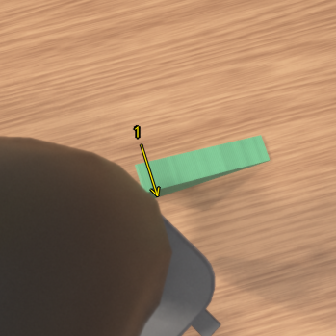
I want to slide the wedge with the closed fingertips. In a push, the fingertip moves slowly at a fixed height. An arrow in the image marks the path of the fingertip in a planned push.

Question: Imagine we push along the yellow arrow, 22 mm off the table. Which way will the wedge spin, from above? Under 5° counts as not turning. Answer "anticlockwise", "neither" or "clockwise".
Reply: anticlockwise
